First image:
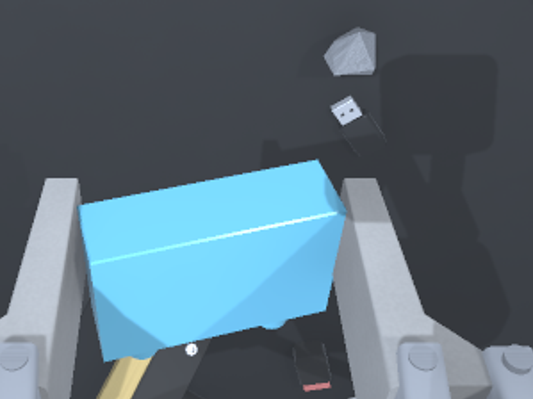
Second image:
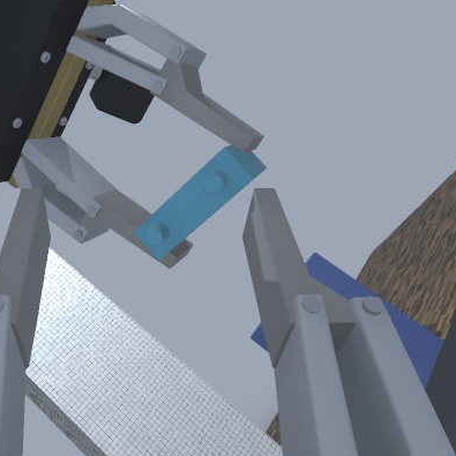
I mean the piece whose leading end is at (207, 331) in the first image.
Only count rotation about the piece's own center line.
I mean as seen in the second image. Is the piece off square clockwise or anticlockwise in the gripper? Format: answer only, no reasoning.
Clockwise
